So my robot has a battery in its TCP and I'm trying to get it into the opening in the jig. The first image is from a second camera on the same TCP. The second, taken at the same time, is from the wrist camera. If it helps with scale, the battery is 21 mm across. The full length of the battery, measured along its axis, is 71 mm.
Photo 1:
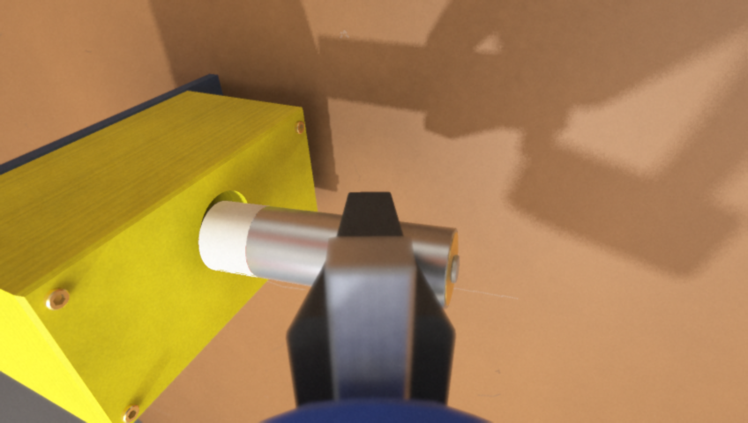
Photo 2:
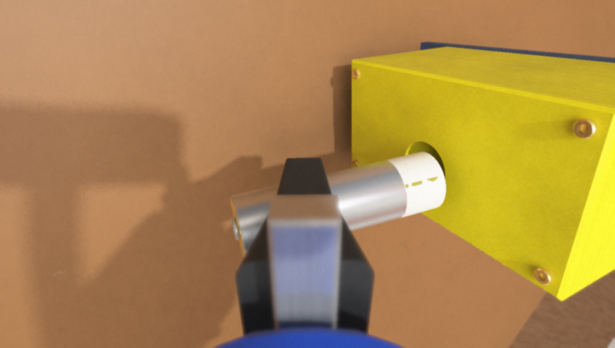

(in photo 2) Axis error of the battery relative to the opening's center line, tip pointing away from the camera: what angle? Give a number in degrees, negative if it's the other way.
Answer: -7.7
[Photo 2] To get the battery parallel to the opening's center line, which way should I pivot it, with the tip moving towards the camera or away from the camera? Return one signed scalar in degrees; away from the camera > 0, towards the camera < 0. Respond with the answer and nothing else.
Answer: 7.7
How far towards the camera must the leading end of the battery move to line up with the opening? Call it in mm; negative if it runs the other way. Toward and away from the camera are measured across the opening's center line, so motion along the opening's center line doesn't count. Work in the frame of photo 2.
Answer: -4.6
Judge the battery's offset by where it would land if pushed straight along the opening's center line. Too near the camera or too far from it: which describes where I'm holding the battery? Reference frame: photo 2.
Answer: Too near the camera.
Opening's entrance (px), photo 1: [226, 223]
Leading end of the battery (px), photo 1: [221, 235]
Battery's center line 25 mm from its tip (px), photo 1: [295, 245]
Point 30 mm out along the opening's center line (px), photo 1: [306, 246]
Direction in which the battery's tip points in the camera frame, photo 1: [-0.95, -0.11, 0.29]
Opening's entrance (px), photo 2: [423, 169]
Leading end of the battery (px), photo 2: [427, 179]
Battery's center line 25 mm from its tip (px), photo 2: [366, 195]
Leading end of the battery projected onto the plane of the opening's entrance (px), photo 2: [435, 177]
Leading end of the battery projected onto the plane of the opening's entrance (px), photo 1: [212, 232]
